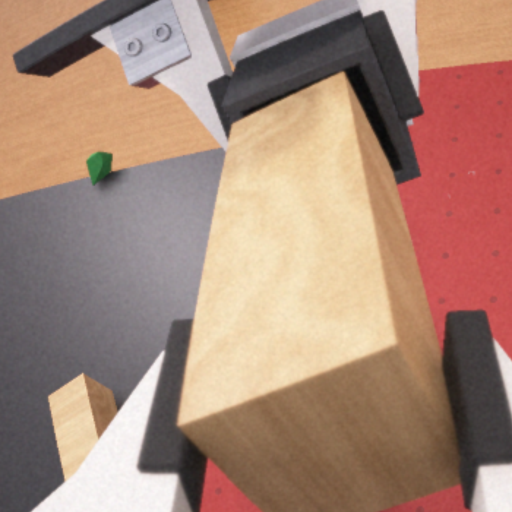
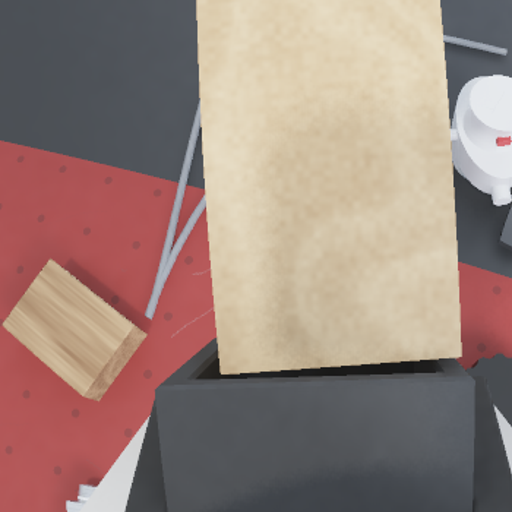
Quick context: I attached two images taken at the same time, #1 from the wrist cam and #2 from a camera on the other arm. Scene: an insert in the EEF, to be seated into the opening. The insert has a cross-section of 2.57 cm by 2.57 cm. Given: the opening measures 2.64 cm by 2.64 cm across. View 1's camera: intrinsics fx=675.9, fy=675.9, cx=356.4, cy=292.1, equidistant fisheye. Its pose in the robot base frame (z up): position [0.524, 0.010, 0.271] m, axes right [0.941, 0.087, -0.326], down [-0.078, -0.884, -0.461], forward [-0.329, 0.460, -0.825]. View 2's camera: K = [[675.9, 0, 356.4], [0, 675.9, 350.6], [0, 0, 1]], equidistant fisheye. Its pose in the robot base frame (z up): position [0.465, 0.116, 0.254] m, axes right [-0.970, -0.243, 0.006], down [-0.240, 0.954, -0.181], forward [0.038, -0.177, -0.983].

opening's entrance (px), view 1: [324, 141]
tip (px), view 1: [314, 147]
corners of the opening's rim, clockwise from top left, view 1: [241, 113], [359, 65], [403, 170], [294, 211]
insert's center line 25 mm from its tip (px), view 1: [317, 205]
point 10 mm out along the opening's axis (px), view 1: [324, 162]
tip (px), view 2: [337, 345]
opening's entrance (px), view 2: [318, 353]
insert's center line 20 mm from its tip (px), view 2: [326, 183]
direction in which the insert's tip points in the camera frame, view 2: [0.06, 0.98, 0.18]
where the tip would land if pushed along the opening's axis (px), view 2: [337, 352]
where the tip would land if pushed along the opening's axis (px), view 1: [314, 145]
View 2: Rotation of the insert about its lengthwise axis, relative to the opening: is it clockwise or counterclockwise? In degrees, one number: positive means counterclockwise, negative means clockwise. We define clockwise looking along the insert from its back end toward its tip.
2
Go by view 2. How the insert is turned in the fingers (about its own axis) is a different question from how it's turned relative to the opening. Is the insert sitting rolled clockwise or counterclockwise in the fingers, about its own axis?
counterclockwise
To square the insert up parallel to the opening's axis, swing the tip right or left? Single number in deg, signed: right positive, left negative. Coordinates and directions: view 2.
-2
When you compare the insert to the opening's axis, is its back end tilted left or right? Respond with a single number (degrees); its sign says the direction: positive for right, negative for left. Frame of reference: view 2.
-2
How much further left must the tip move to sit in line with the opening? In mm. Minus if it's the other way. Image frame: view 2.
2
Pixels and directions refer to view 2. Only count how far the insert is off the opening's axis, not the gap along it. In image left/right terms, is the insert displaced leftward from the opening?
No
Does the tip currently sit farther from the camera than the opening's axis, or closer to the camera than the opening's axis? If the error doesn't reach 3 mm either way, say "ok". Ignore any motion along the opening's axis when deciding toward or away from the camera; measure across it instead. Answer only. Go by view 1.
ok
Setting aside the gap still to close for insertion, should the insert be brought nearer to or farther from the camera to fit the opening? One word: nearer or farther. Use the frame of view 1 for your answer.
nearer
